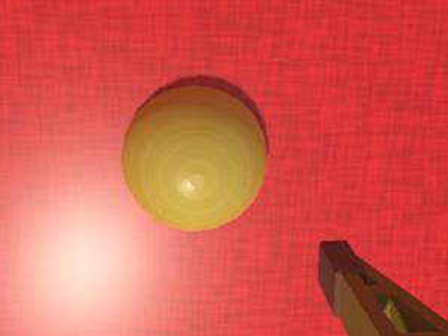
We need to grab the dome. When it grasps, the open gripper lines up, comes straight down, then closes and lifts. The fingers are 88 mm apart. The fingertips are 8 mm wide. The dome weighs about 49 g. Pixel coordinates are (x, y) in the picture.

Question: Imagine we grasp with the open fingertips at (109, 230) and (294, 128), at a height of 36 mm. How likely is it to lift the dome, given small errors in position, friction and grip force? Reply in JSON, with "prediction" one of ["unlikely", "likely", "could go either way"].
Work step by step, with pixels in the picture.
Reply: Way in: clear.
Between the pads: nothing. They close 2 mm short of it.
Answer: {"prediction": "unlikely"}
